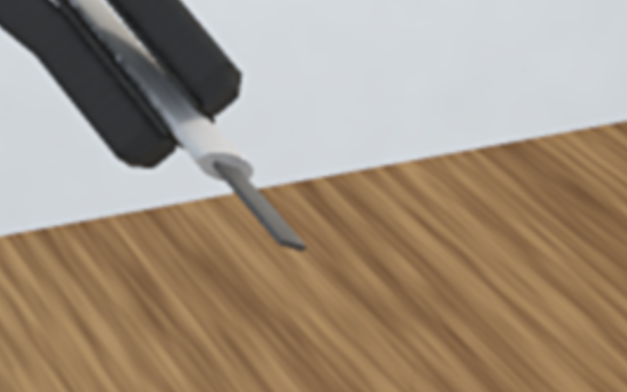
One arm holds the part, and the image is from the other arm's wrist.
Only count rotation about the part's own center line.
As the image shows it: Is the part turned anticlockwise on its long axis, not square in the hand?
Yes
